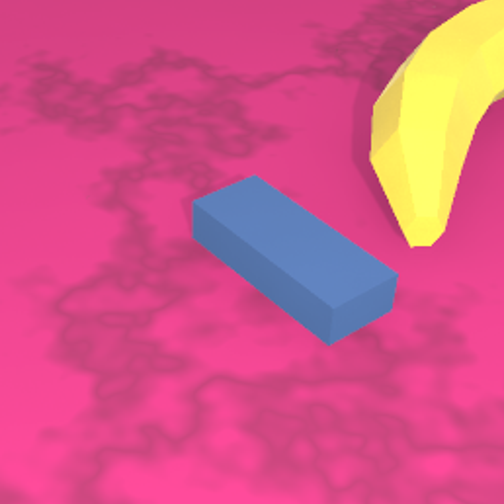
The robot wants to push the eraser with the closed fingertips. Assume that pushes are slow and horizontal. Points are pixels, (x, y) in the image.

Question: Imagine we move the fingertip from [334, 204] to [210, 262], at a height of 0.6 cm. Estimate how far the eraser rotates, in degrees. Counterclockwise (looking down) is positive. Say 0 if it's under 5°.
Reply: 58
